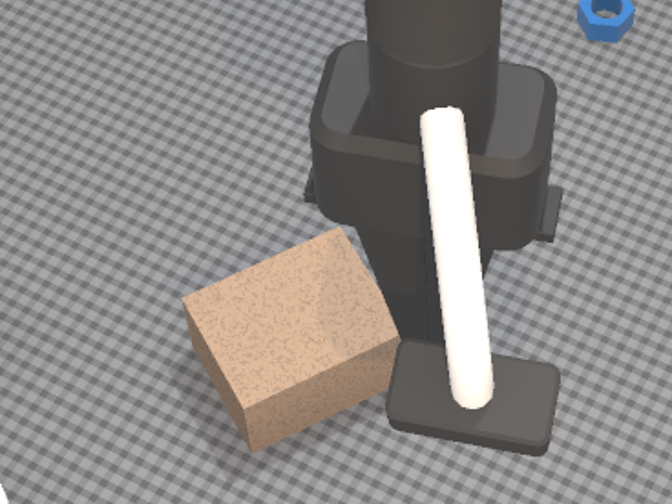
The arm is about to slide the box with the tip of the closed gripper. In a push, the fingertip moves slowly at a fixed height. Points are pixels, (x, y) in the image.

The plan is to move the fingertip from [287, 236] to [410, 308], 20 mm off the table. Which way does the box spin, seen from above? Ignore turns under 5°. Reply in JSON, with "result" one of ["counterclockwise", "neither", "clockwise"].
{"result": "clockwise"}

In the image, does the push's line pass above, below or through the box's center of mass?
Above it

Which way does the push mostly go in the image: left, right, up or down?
right
